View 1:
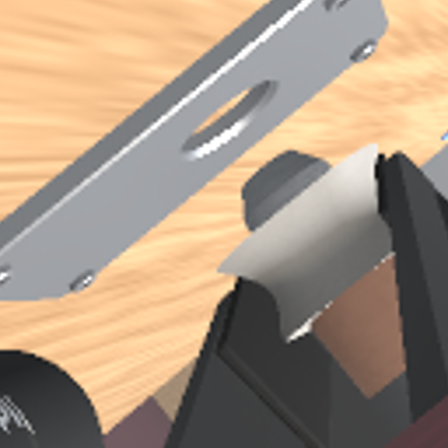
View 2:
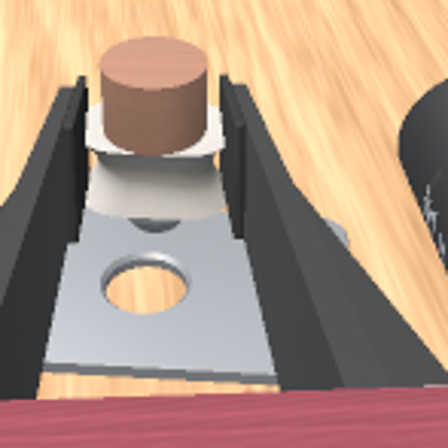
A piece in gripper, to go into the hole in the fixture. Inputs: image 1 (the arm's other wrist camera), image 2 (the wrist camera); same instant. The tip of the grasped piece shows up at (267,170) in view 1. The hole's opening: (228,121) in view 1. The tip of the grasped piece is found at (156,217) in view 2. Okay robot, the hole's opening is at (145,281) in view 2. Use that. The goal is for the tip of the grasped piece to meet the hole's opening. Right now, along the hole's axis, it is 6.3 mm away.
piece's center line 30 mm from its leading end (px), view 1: (398,332)
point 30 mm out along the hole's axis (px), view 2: (142,150)
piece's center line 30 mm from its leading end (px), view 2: (154,84)
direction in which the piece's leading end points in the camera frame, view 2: [-0.02, 0.83, 0.56]
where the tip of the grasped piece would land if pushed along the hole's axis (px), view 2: (157,242)
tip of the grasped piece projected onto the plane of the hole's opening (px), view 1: (240,136)
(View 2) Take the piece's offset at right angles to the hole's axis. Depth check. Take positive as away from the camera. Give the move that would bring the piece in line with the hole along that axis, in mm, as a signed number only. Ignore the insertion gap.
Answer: -11.3
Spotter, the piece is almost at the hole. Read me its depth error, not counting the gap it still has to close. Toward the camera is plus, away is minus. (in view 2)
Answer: -11.3 mm
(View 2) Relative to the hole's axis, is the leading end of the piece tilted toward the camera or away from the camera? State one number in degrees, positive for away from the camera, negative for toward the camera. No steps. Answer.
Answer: 0
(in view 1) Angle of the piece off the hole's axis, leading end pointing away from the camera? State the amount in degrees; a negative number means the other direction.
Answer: 0
